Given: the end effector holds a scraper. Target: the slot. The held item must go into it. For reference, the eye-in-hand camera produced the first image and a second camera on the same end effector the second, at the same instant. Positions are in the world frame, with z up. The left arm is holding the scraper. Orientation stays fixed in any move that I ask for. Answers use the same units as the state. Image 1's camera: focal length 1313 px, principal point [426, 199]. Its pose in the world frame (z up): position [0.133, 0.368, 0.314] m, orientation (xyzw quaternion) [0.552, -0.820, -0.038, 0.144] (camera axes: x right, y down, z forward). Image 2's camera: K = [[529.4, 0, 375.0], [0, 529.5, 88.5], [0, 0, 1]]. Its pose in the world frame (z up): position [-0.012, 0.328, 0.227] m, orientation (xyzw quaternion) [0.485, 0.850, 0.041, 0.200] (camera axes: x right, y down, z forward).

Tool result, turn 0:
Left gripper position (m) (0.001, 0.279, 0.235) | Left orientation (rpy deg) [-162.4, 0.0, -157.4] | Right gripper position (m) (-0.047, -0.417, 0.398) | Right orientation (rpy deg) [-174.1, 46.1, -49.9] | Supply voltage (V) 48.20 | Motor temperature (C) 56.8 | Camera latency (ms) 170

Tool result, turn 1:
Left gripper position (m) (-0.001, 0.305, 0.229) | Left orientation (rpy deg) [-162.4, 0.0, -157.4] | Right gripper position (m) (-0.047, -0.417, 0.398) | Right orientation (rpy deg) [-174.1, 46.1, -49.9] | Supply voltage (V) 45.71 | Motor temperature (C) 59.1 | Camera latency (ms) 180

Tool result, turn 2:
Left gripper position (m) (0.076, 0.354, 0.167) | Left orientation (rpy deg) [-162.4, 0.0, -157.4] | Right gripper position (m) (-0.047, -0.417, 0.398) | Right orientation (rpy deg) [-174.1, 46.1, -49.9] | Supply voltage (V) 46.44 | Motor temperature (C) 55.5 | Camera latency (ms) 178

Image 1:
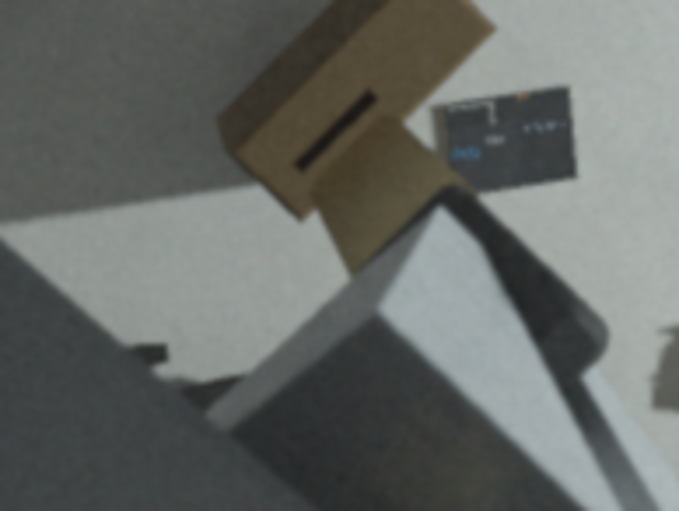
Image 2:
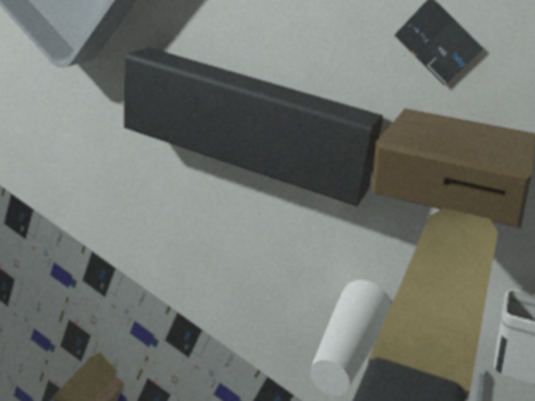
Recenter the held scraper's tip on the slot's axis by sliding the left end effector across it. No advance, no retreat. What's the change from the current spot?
(0.000, 0.000, 0.000)
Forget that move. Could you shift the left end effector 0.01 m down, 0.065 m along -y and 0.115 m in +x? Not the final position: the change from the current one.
(0.115, -0.065, -0.010)
